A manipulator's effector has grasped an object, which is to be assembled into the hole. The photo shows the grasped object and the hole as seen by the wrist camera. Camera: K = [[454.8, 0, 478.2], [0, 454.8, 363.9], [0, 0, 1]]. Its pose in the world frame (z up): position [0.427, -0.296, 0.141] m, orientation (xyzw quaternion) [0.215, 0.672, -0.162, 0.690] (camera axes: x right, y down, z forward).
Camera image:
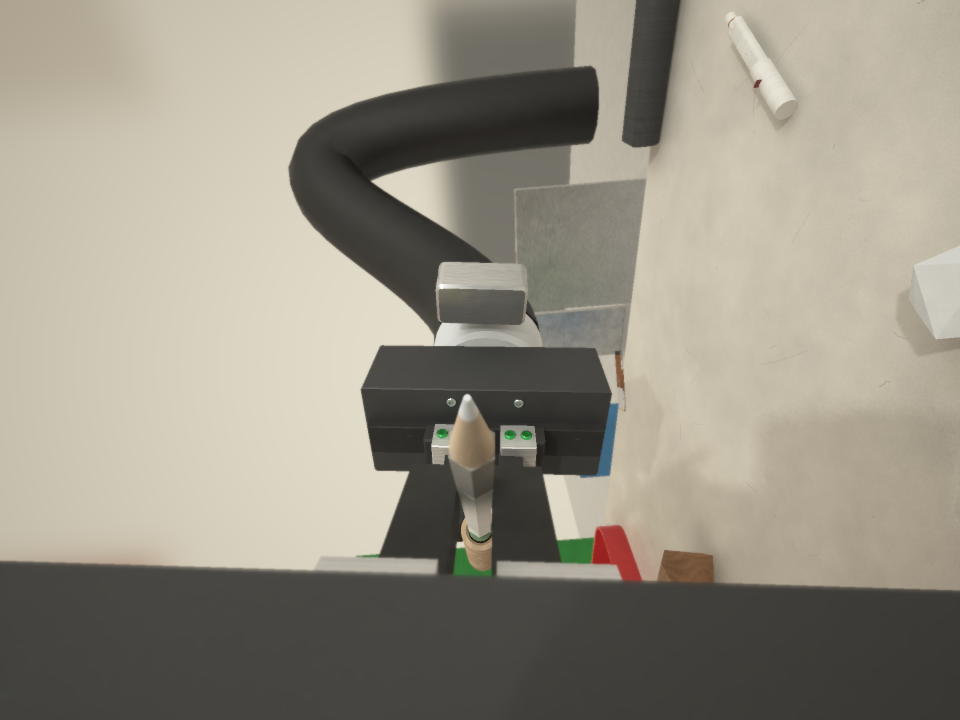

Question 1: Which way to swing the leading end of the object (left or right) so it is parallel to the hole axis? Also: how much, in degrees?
0°
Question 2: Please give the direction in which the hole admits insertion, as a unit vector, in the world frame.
[1.00, 0.00, 0.02]
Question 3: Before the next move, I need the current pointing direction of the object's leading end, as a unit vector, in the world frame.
[1.00, -0.08, 0.02]
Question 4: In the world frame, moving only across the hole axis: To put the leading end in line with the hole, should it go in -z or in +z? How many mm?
0.0 mm
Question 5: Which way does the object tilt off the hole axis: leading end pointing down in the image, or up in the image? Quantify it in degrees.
4° up
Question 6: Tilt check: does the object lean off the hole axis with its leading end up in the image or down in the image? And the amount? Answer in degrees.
4° up
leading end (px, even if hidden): [480, 529]
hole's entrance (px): [480, 529]
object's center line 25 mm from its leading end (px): [479, 520]
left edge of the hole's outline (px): [468, 529]
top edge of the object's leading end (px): [480, 520]
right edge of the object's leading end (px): [489, 529]
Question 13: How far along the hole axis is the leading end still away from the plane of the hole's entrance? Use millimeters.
Hard to tell from nearly end-on: about 0 to 9 mm. A side view would help.
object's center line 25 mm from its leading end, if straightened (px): [478, 514]
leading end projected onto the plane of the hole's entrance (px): [480, 530]
